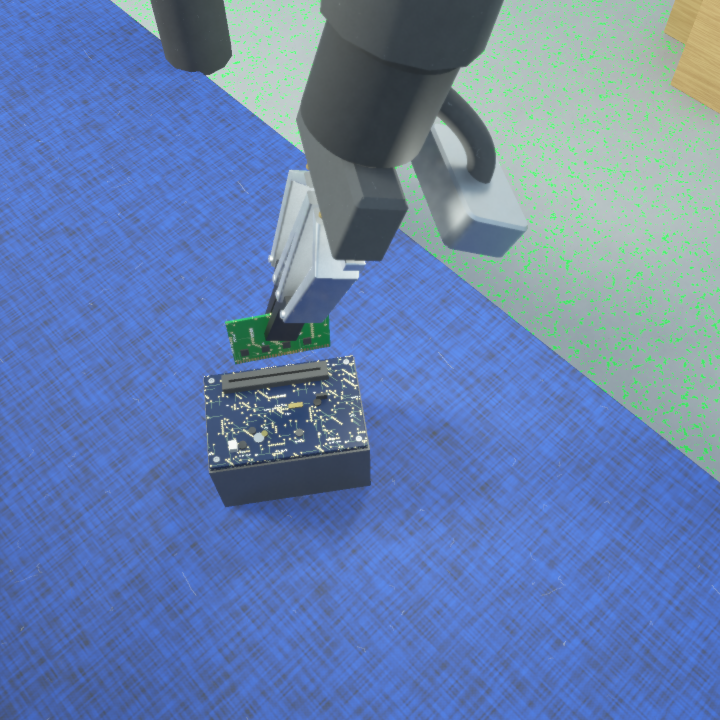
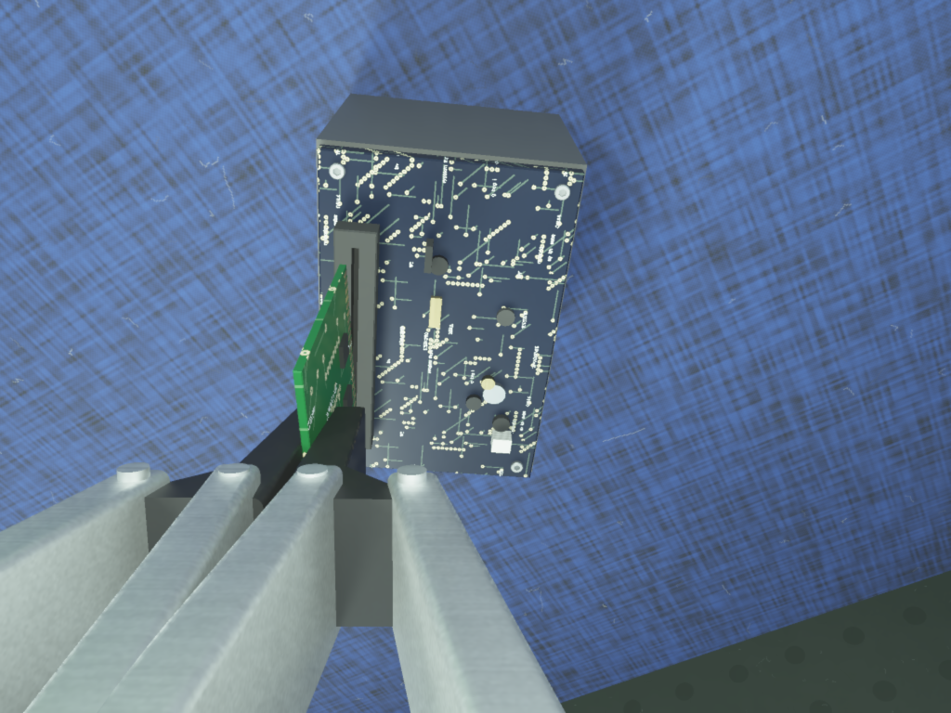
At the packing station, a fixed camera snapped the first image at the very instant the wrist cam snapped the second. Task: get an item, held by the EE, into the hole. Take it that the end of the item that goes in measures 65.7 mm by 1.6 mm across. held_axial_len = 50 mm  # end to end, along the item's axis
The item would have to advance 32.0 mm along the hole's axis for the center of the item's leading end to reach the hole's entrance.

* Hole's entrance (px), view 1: (274, 374)
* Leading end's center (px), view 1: (283, 354)
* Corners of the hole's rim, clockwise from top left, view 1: (229, 379), (319, 367), (319, 369), (229, 382)
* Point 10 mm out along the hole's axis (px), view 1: (273, 367)
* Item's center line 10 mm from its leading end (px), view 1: (281, 346)
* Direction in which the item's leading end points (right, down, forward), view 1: [0.00, 0.52, 0.85]
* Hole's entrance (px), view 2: (354, 349)
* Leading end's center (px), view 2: (351, 383)
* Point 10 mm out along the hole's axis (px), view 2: (349, 367)
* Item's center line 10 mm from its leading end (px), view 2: (345, 404)
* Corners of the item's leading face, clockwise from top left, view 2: (340, 268), (346, 268), (361, 480), (355, 480)
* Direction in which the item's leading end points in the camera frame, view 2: [-0.01, -0.49, 0.87]
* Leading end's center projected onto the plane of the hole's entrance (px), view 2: (366, 325)
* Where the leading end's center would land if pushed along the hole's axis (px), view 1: (287, 377)
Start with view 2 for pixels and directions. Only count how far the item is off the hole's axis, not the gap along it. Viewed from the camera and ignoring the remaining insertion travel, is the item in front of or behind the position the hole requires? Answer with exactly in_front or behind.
in_front
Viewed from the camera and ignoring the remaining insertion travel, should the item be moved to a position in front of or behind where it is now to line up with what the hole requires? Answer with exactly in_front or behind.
behind
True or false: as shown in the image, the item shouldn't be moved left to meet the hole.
False
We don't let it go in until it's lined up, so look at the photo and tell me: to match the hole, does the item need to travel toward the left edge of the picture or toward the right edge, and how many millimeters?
Toward the left edge, 1.8 mm
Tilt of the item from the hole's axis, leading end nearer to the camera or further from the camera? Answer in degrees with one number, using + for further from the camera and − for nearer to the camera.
1
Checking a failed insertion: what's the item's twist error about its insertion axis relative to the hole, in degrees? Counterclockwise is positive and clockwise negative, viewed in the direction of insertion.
4°
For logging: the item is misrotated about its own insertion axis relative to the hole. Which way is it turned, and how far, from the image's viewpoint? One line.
counterclockwise 4 degrees
